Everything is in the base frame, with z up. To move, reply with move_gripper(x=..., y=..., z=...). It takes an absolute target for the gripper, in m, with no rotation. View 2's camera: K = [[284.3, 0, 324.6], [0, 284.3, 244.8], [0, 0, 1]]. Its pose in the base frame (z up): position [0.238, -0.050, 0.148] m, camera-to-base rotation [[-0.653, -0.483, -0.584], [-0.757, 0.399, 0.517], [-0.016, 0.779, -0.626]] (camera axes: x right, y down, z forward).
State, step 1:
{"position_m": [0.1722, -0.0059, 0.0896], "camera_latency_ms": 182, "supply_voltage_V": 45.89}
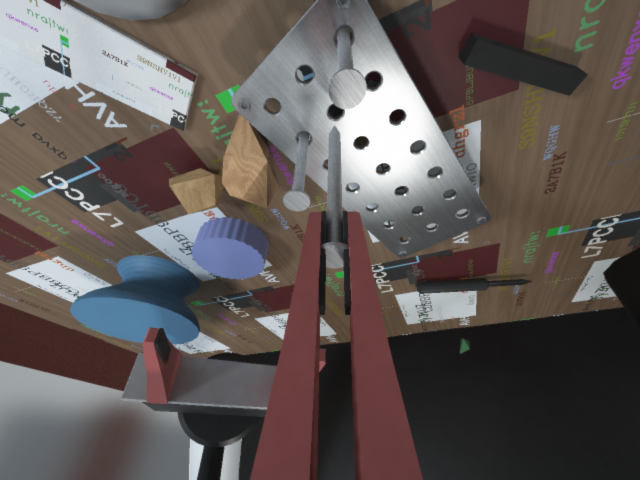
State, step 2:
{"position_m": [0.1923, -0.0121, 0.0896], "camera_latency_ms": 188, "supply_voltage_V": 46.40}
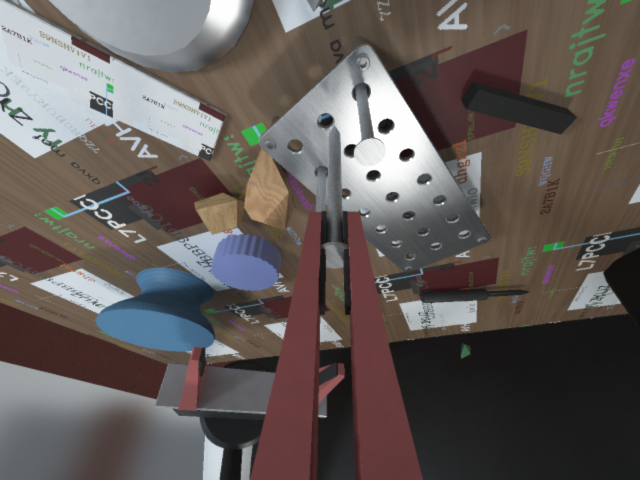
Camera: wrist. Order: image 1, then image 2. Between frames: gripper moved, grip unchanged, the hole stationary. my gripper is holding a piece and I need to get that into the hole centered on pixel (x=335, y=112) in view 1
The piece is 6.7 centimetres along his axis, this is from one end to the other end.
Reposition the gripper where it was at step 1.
move_gripper(x=0.1722, y=-0.0059, z=0.0896)
